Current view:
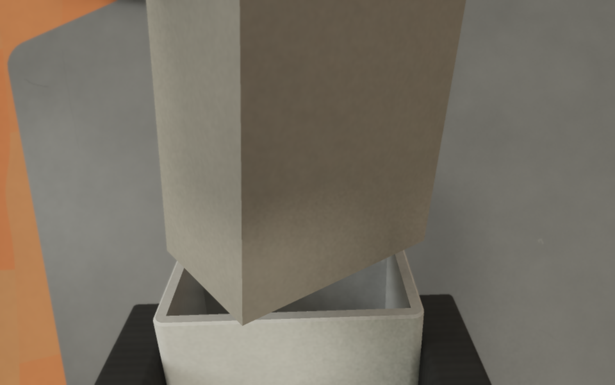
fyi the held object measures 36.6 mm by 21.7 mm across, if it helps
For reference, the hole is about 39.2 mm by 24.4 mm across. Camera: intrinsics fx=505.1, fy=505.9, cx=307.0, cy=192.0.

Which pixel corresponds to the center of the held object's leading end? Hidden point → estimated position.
[300, 251]
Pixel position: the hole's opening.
[290, 268]
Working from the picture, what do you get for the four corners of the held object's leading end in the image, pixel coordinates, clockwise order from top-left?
[178, 258], [337, 202], [412, 245], [245, 324]
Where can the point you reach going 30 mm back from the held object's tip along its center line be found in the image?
[309, 68]
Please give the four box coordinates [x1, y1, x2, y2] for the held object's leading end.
[178, 202, 412, 324]
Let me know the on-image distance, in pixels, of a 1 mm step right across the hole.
5.5
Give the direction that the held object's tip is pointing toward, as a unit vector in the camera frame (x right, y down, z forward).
[-0.05, 0.90, 0.44]
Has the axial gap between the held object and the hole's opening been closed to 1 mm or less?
No
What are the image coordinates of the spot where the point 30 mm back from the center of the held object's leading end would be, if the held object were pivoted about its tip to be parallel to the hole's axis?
[291, 68]
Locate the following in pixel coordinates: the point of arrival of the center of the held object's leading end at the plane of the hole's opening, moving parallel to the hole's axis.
[302, 287]
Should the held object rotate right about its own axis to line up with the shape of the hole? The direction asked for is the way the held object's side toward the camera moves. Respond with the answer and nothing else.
No
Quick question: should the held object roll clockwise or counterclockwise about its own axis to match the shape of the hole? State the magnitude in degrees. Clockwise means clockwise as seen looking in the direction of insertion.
Clockwise, 39°
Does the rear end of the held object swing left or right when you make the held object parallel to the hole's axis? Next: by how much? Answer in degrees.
Left, 5°
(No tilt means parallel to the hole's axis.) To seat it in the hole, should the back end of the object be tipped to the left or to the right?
left
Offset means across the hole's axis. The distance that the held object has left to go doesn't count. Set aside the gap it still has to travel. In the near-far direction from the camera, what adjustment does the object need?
Move it farther from the camera.
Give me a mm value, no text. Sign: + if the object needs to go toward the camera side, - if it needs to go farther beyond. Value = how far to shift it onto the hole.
-5.9
